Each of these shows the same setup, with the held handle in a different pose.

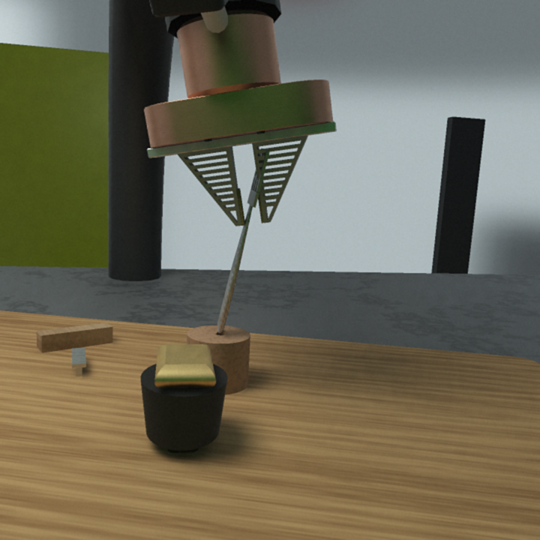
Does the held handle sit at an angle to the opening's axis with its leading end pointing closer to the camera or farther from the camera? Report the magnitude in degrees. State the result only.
farther, 4°
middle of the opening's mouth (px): [221, 332]

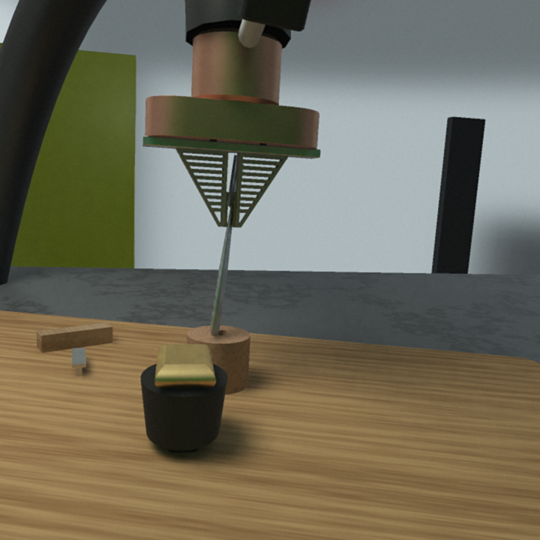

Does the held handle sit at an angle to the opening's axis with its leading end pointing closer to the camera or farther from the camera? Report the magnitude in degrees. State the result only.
closer, 21°
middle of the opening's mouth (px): [221, 332]

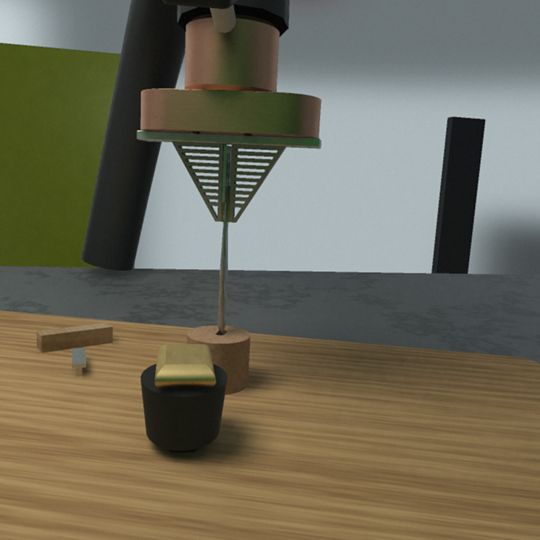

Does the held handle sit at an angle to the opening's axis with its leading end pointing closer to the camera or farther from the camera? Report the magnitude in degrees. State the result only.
0°
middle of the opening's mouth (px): [221, 332]

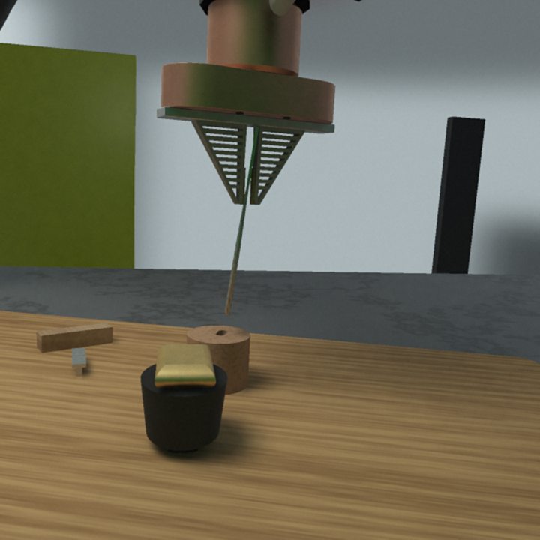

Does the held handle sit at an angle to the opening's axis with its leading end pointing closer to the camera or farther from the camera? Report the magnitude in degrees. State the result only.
closer, 1°
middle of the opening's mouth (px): [221, 332]

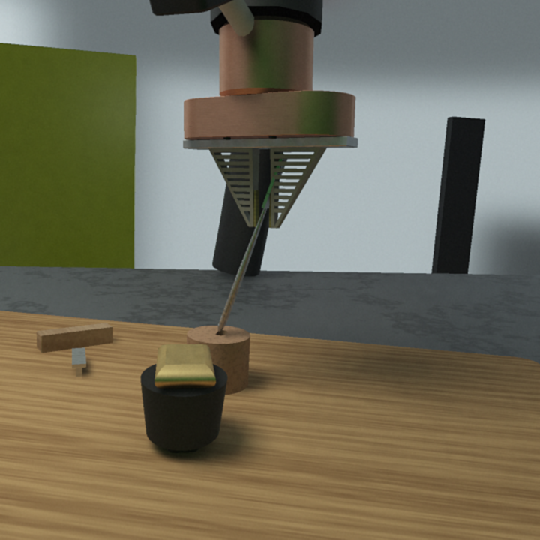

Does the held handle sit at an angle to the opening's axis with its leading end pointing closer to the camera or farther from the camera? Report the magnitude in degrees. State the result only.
farther, 3°
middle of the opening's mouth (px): [221, 332]

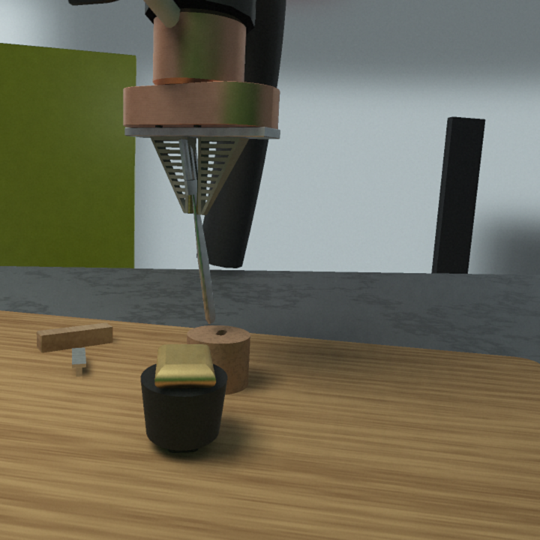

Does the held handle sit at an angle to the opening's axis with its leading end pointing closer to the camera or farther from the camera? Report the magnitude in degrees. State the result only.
closer, 3°
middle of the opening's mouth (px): [221, 332]

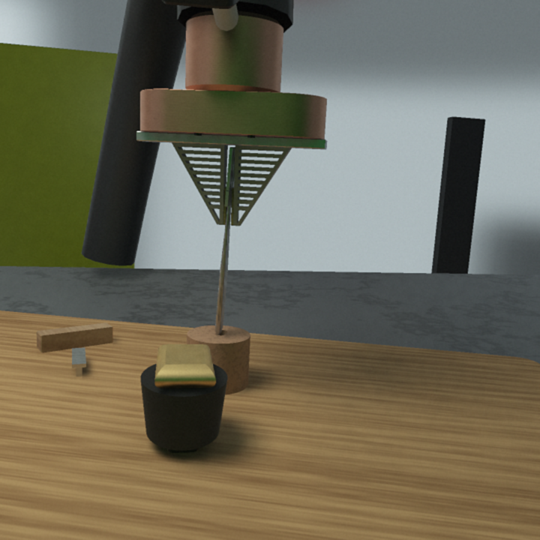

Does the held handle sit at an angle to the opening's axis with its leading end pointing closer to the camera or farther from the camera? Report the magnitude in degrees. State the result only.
farther, 5°
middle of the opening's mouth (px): [221, 332]

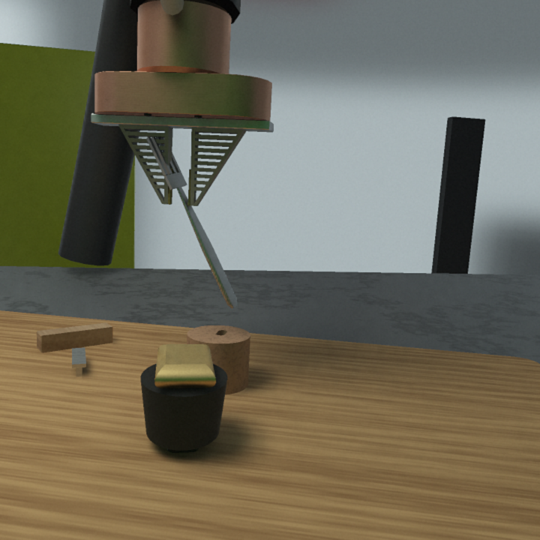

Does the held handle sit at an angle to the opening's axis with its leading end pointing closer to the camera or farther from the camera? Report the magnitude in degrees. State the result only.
closer, 6°
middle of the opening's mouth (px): [221, 332]
